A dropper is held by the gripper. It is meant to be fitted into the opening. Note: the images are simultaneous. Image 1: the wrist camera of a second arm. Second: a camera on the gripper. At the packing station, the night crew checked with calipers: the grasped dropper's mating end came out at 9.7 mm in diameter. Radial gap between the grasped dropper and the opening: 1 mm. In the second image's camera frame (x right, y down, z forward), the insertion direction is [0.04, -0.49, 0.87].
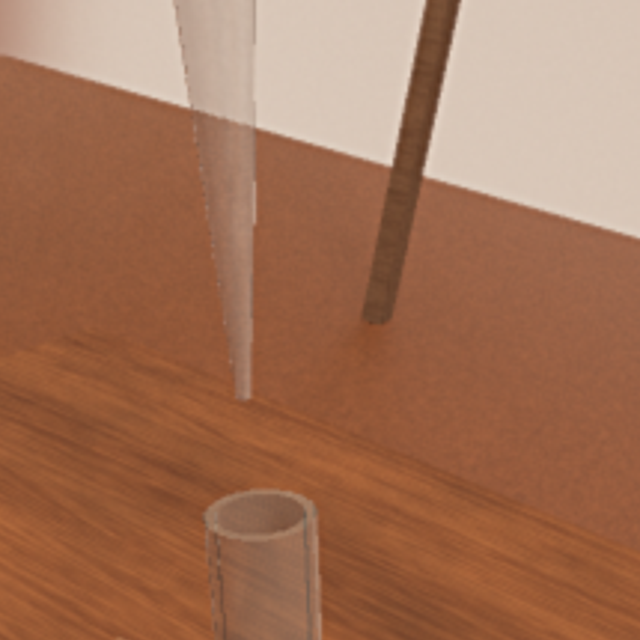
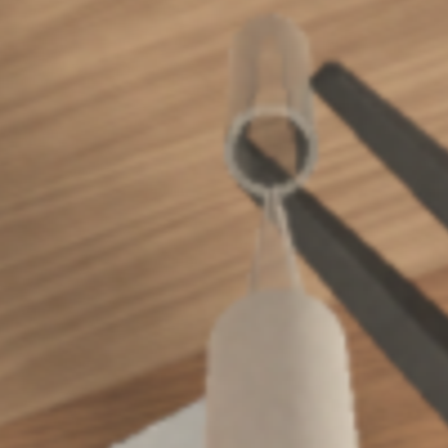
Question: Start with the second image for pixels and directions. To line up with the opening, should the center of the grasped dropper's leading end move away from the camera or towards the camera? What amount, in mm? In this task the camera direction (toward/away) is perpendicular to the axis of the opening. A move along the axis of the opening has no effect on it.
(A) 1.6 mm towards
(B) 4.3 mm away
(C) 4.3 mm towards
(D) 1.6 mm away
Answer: A
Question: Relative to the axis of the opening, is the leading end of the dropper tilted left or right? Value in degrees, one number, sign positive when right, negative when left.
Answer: 0
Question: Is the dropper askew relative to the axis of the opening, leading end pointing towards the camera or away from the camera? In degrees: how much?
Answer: 1° towards
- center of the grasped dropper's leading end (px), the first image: x=243, y=397
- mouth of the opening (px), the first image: x=259, y=513
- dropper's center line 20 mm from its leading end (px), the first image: x=231, y=230
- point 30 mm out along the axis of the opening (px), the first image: x=245, y=282
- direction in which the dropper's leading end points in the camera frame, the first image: [0.08, 0.88, 0.47]
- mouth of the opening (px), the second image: x=271, y=150
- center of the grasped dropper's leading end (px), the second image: x=271, y=196
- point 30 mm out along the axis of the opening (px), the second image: x=272, y=219
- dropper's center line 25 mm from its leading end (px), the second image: x=274, y=262
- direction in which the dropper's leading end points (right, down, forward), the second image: [0.03, -0.49, 0.87]
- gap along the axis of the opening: 16.3 mm
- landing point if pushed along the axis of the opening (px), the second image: x=271, y=160
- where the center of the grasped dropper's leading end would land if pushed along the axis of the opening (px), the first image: x=251, y=518
